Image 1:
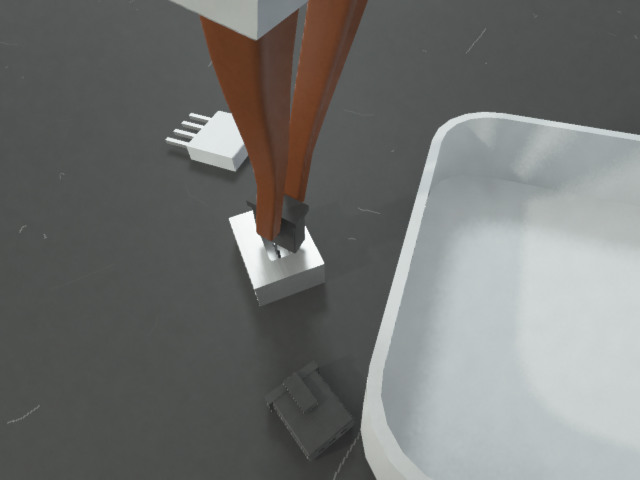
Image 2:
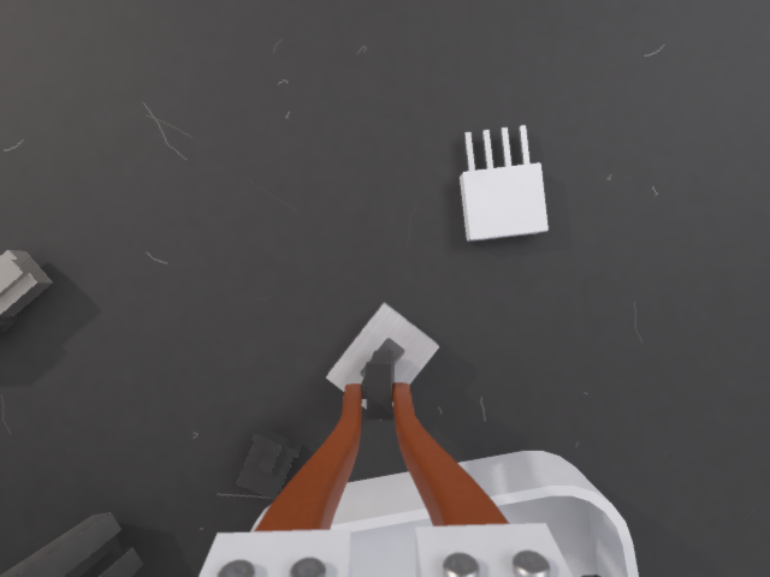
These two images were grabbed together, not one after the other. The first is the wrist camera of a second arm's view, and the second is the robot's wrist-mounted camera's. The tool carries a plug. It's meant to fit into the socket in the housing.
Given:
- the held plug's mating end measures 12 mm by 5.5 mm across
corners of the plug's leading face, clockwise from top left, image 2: [373, 350], [394, 350], [394, 394], [374, 394]
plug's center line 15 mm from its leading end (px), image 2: [379, 391]
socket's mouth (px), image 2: [382, 362]
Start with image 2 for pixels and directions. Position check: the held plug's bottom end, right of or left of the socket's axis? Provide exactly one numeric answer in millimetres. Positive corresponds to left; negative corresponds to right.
-0.5
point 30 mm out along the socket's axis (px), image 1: [256, 154]
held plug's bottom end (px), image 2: [384, 372]
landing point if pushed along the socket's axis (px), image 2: [384, 370]
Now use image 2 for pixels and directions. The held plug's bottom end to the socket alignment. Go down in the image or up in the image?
up
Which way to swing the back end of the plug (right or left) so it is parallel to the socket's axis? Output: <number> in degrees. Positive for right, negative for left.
5
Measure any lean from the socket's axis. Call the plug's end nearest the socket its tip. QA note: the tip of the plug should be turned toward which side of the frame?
Left
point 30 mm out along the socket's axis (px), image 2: [381, 387]
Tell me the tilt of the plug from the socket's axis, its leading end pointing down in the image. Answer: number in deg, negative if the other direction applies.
-6
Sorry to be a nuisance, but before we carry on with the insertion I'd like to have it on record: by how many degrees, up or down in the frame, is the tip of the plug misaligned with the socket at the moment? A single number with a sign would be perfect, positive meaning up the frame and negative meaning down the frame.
+6°
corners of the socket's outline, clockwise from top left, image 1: [256, 226], [277, 219], [293, 253], [270, 261]
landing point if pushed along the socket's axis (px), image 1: [282, 241]
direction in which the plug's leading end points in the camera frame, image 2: [0.08, -0.14, 0.99]
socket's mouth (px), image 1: [274, 239]
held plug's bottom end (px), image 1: [281, 236]
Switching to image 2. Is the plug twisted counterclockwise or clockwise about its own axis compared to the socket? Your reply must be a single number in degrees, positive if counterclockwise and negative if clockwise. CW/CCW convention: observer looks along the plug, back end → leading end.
38
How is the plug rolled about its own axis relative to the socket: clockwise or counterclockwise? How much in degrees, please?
counterclockwise, 38 degrees
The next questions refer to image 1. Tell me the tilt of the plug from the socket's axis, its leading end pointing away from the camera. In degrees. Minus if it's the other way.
8
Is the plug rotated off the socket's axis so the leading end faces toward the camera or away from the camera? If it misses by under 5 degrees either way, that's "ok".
away
